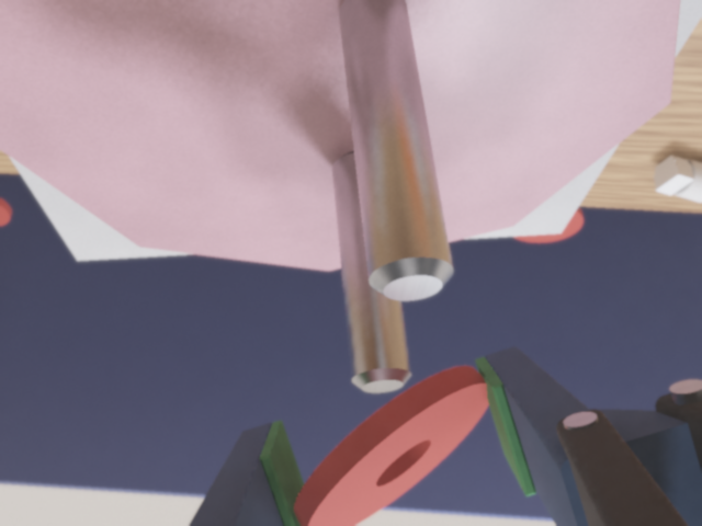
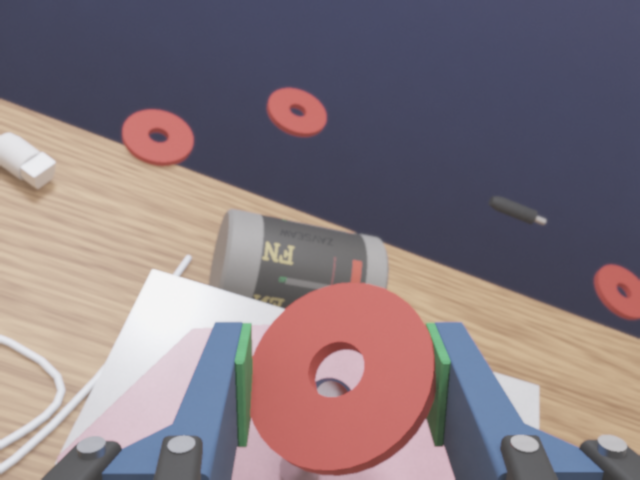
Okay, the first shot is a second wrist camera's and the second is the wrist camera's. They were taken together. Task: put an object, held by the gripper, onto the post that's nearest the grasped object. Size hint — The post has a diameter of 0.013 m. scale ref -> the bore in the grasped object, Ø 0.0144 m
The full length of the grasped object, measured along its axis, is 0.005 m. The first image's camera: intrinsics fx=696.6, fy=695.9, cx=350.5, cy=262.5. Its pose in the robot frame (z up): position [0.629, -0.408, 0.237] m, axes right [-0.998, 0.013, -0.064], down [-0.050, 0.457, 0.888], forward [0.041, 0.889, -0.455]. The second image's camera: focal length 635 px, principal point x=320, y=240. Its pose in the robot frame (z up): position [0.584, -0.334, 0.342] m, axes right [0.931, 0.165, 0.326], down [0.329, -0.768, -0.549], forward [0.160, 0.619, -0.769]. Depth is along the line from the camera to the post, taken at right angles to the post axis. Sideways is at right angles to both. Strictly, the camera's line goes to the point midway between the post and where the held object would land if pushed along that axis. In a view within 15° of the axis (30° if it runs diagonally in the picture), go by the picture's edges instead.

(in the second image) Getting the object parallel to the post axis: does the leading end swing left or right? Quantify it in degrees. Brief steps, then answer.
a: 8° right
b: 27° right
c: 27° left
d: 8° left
Leading end at x=342, y=376
10 mm back along its center line: x=328, y=360
If it were straight, that would be at x=351, y=358
The difference has a component of 19.8 px left
At about 4.27 px/mm, that's 19.8 / 4.27 = 4.6 mm
Its rear end leans asin(4.6 / 10) = 27° that way, so its leading end points right
Answer: c
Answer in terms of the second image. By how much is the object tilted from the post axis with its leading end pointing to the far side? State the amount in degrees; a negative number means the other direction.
16
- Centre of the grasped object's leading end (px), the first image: x=389, y=444
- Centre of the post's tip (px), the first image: x=382, y=386
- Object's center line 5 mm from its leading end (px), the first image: x=404, y=463
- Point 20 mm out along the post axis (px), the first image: x=393, y=481
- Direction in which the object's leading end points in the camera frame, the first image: [-0.58, -0.67, 0.46]
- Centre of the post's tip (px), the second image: x=332, y=397
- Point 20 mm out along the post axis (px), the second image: x=349, y=362
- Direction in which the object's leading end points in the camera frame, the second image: [0.36, 0.55, 0.75]
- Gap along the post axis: 12.5 mm
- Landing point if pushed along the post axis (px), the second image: x=332, y=397
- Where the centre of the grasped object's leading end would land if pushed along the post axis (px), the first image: x=382, y=386
